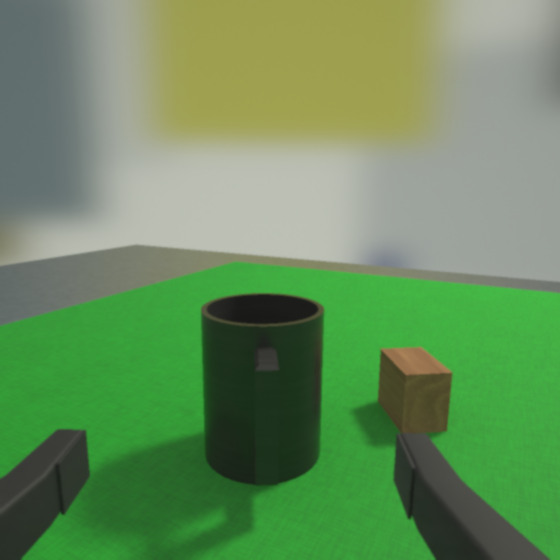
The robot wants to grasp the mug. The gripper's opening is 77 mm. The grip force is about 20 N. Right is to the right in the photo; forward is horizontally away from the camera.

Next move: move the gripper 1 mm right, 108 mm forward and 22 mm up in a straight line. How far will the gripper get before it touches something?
All the way
